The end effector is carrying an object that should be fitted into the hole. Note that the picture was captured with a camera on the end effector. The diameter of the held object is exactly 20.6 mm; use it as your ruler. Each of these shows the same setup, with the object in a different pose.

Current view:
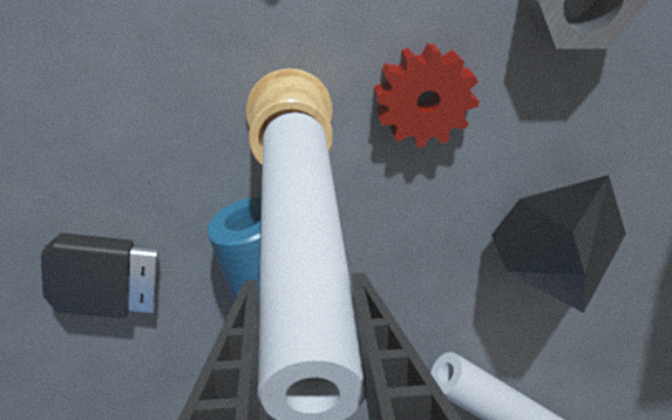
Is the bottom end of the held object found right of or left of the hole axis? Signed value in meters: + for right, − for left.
0.001
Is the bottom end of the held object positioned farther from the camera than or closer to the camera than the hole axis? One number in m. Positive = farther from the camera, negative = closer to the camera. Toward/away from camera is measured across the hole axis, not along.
-0.005
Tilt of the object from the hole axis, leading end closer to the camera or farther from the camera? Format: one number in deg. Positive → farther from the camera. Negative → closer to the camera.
-4
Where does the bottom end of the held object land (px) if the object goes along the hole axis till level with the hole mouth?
(293, 126)
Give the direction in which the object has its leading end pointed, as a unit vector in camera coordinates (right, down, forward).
[-0.03, -0.51, 0.86]

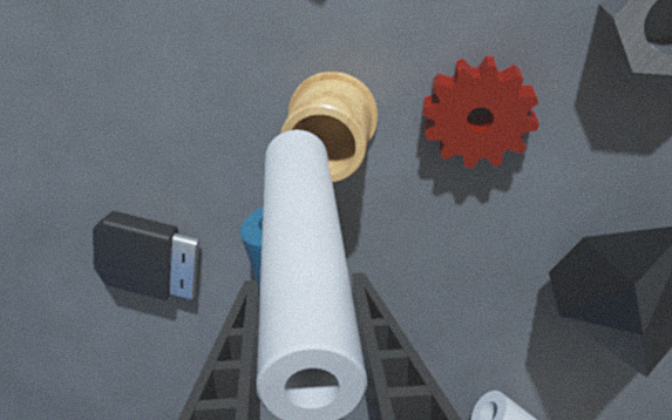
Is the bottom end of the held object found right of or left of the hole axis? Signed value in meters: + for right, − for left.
-0.006
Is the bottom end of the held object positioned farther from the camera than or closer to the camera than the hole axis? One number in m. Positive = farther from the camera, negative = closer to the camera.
0.005
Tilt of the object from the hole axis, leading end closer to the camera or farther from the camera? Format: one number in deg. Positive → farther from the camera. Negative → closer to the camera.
6
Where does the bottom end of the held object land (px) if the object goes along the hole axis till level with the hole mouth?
(299, 151)
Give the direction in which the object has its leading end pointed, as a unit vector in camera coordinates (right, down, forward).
[-0.03, -0.43, 0.90]

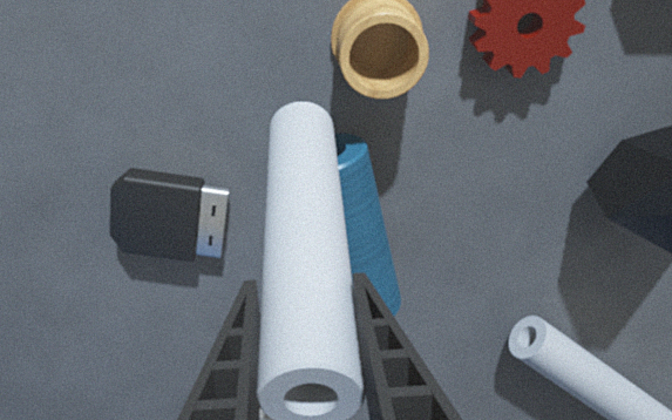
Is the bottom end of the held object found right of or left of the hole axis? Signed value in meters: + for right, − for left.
-0.030
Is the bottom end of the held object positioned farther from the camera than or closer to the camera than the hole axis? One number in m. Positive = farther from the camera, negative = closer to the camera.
0.016
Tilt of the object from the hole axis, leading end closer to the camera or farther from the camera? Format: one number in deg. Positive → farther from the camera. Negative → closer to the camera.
-8
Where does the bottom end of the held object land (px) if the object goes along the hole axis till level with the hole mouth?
(302, 114)
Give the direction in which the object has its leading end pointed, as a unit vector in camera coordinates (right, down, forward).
[-0.01, -0.56, 0.83]

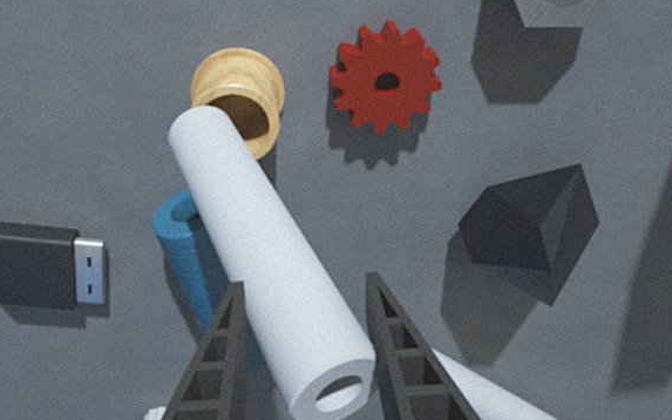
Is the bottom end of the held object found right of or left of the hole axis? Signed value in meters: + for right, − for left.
-0.010
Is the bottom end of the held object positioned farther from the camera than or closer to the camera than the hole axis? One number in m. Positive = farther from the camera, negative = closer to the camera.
0.003
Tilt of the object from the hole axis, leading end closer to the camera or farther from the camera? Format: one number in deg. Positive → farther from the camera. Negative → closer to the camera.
0
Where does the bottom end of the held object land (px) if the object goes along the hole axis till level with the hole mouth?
(202, 128)
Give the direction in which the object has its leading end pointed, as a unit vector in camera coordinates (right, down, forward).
[-0.39, -0.53, 0.75]

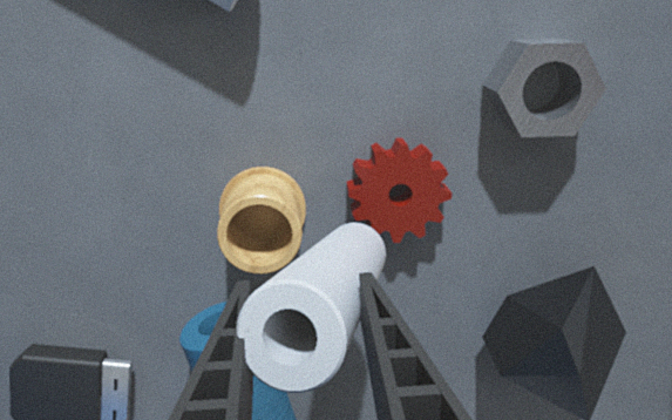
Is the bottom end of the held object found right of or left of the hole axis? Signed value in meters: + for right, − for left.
0.032
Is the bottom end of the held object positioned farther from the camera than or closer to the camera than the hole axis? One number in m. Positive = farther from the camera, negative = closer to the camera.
0.007
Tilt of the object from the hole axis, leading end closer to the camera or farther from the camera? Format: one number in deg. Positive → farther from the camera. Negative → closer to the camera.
17
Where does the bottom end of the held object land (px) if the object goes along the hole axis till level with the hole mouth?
(353, 248)
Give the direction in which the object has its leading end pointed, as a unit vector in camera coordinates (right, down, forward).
[0.23, 0.01, 0.97]

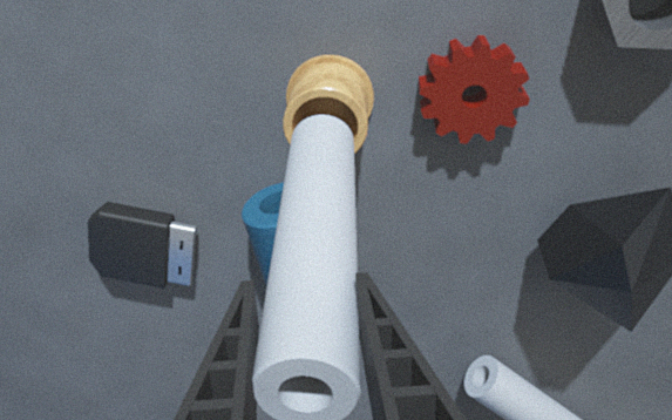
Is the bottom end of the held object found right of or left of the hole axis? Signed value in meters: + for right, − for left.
0.000
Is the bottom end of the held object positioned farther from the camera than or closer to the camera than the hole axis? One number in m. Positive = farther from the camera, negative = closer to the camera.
0.000
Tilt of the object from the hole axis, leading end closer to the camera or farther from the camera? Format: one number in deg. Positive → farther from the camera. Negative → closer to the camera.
-1
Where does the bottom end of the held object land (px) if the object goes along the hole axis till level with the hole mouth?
(324, 127)
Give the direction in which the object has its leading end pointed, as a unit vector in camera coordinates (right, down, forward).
[0.08, -0.50, 0.86]

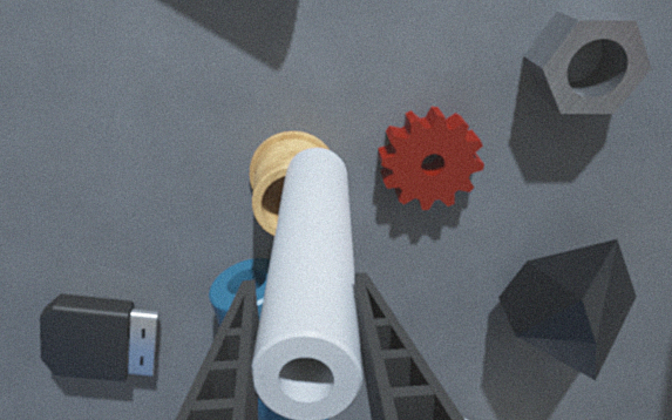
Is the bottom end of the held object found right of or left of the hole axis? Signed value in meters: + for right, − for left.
0.008
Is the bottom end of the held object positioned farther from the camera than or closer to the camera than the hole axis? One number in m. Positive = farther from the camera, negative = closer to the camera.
-0.011
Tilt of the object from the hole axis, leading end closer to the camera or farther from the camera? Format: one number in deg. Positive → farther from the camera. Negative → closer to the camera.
4
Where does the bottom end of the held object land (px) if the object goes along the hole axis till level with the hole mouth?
(316, 175)
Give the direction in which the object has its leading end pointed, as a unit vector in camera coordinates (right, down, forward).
[0.06, -0.35, 0.94]

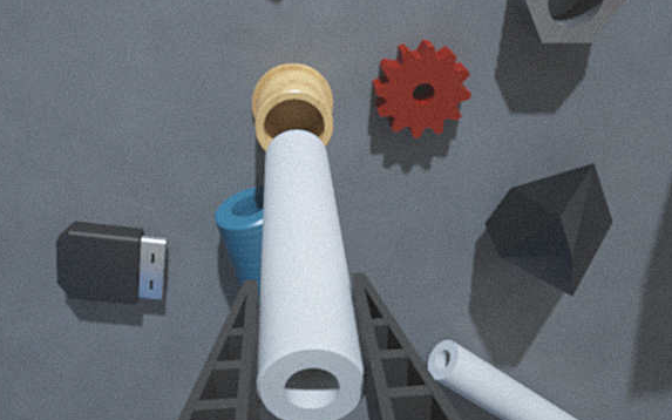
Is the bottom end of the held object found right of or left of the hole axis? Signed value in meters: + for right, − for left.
0.000
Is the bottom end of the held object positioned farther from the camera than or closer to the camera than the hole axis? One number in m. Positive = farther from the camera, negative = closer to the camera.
0.000
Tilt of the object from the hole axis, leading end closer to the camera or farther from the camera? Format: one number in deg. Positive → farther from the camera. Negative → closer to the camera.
0
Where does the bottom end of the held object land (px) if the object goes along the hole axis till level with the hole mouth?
(294, 127)
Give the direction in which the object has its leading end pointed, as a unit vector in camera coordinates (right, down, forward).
[-0.03, -0.43, 0.90]
